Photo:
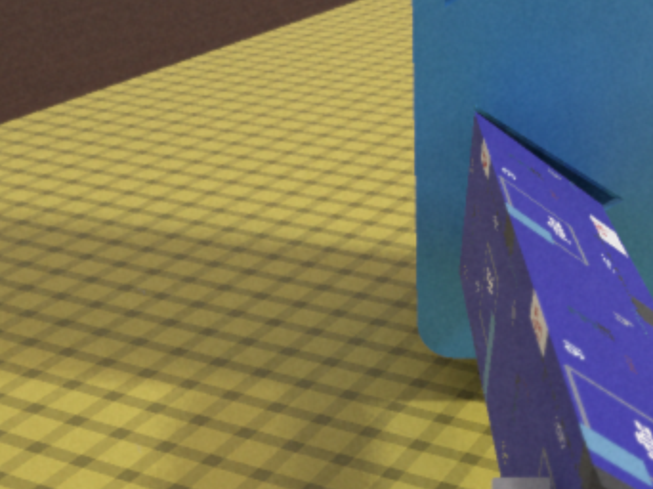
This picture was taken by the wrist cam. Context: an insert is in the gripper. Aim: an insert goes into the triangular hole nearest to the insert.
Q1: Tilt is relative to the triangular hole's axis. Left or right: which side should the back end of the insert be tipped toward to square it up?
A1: Left
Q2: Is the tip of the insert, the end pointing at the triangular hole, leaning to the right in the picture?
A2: No
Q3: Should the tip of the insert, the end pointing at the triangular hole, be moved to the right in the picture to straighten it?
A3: Yes
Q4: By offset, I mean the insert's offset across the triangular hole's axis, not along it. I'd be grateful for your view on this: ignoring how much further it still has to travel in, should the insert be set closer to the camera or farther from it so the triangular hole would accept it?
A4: farther
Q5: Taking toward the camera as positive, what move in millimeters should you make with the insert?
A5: -1.8 mm
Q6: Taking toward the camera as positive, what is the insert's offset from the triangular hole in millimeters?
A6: 1.8 mm
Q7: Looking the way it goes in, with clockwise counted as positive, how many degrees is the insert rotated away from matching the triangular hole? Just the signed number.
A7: +5
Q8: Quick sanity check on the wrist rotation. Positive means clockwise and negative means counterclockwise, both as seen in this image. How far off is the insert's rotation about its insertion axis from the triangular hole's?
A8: 5°
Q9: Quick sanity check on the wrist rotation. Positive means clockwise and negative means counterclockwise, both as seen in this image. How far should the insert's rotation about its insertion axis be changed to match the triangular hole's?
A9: -5°
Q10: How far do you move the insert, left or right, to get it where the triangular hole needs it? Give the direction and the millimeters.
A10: 2.5 mm right
